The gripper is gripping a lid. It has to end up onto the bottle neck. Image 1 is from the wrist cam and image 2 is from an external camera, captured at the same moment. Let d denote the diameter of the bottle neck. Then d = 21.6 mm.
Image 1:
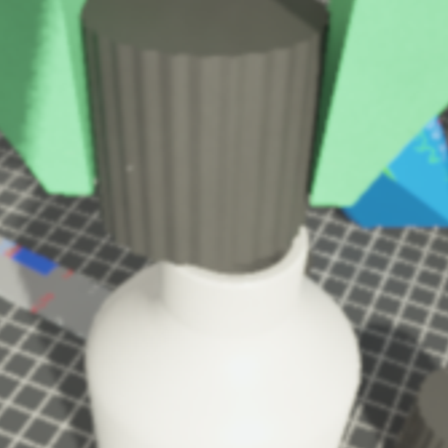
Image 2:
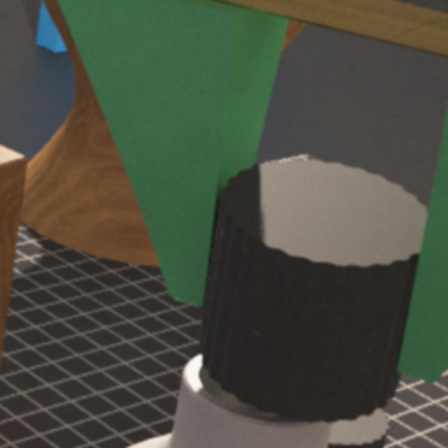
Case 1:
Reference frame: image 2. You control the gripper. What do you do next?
Swing the lid's top 7.7° to the far side, pivoting on its bottom. Move the lid 4.4 mm left. Then push it straight on.
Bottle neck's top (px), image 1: (232, 233)
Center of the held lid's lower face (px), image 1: (203, 209)
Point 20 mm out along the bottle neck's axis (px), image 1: (242, 98)
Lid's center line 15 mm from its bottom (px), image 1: (204, 96)
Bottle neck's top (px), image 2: (260, 384)
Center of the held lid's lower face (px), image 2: (297, 361)
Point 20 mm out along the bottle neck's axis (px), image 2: (285, 256)
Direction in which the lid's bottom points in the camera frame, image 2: [-0.07, 0.88, 0.47]
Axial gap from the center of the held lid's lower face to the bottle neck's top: 4.7 mm
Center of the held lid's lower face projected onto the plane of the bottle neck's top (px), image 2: (291, 390)
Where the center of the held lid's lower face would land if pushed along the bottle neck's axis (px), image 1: (202, 237)

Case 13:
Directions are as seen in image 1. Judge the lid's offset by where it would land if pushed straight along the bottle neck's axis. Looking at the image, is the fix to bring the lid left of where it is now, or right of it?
The fix is to bring it right.

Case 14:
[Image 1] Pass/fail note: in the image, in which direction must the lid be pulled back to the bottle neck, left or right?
Right
